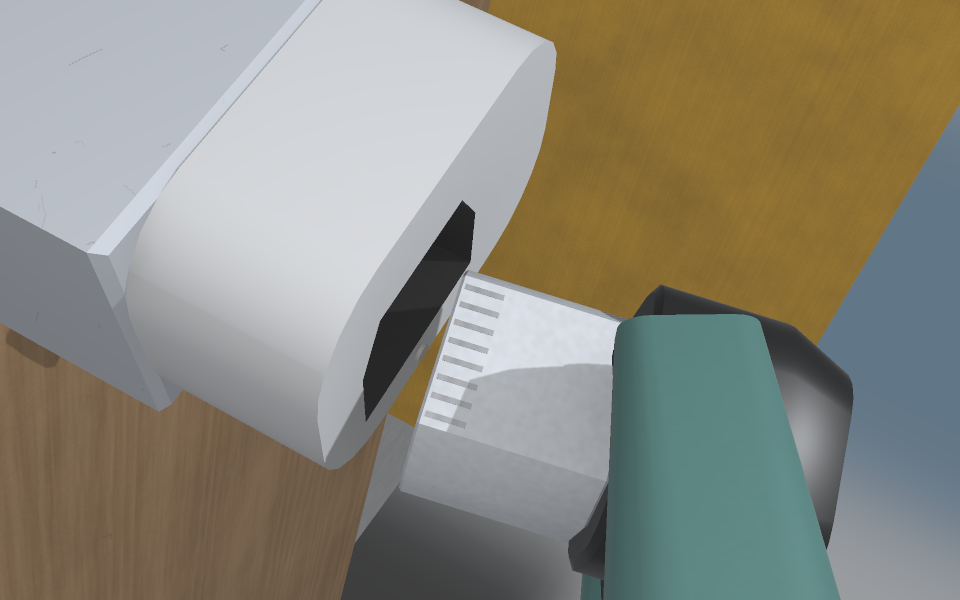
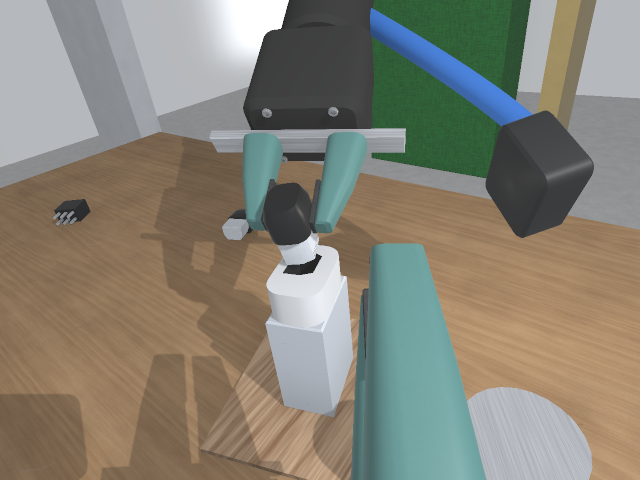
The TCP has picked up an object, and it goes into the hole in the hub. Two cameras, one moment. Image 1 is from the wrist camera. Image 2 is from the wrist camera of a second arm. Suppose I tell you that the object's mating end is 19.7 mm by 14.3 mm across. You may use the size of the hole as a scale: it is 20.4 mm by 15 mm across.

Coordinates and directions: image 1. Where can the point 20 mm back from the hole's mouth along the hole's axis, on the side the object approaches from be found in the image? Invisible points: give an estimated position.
[616, 400]
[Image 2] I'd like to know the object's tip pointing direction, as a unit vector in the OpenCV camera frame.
[0.25, 0.70, 0.67]
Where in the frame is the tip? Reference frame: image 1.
[434, 371]
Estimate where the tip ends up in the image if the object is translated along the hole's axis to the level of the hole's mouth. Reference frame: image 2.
[304, 256]
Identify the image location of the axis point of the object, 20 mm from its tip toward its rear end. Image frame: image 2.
[292, 221]
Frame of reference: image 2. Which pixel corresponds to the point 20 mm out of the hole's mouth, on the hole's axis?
[298, 229]
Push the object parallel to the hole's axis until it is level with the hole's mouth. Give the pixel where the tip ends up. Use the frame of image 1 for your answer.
[393, 349]
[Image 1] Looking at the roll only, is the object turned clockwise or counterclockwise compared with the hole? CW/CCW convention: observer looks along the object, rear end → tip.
counterclockwise
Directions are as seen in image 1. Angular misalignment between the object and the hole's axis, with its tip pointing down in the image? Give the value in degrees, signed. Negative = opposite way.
10
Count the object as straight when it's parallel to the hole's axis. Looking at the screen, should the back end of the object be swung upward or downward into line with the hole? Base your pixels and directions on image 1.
downward
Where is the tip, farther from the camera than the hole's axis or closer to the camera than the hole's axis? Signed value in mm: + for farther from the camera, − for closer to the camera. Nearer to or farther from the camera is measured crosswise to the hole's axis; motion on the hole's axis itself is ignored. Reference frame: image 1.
-1.0
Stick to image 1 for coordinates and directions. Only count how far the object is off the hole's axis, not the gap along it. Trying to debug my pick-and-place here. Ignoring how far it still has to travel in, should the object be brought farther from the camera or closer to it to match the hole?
Farther
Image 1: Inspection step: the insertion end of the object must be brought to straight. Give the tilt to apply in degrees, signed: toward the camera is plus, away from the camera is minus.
-11°
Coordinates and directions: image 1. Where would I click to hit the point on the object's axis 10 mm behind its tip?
[539, 403]
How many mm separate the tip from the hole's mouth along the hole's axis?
4.3 mm
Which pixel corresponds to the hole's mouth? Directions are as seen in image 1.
[421, 301]
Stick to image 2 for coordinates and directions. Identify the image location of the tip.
[303, 250]
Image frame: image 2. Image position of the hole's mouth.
[303, 262]
